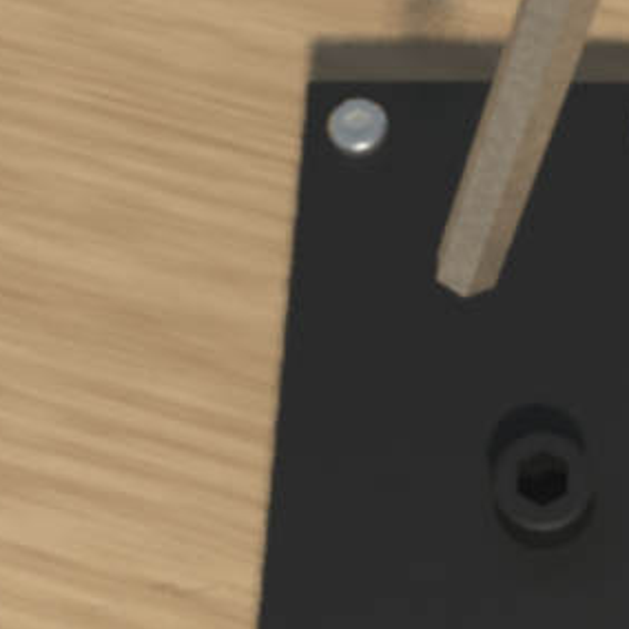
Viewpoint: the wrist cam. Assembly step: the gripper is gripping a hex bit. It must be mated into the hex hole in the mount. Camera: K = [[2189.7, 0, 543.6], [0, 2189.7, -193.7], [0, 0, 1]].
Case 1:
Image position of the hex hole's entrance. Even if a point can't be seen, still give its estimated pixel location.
(542, 478)
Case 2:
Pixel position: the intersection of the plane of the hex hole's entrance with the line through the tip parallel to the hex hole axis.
(497, 487)
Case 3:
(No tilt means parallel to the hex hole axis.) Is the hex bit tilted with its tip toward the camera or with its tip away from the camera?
It's tilted 3° with its tip toward the camera.
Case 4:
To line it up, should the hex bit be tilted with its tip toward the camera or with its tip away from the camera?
Tilt it 3° with its tip away from the camera.
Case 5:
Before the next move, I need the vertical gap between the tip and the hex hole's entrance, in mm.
45 mm
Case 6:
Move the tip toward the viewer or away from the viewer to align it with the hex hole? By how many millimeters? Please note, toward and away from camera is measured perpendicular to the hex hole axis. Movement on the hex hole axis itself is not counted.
0 mm
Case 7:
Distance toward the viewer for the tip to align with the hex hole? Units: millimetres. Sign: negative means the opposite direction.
0
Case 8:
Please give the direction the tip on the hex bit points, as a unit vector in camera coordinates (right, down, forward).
[-0.19, 0.64, 0.74]
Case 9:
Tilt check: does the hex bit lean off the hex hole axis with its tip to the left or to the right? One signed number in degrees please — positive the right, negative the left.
-14
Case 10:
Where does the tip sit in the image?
(465, 269)
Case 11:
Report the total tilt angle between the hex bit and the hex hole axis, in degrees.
14°
